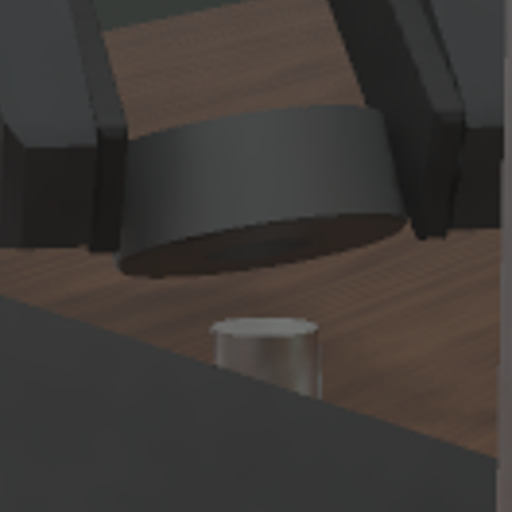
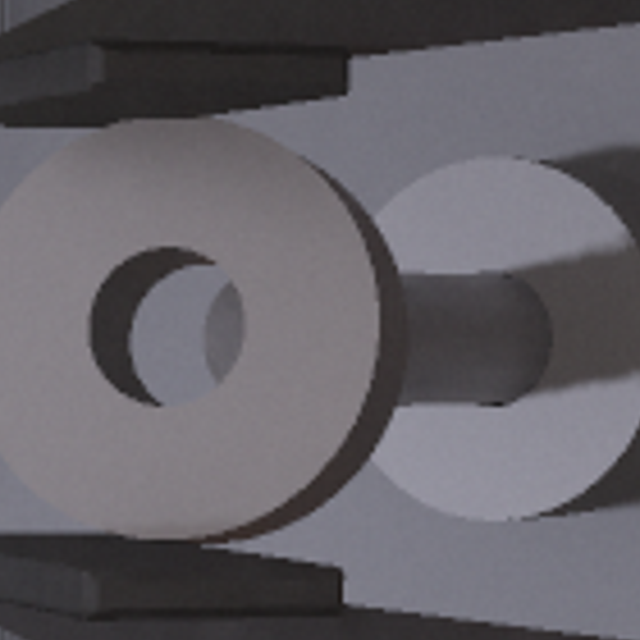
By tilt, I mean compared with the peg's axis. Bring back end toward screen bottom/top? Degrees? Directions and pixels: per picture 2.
Toward screen bottom, 5°
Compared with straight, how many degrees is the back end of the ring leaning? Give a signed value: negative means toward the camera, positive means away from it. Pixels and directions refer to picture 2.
-19°
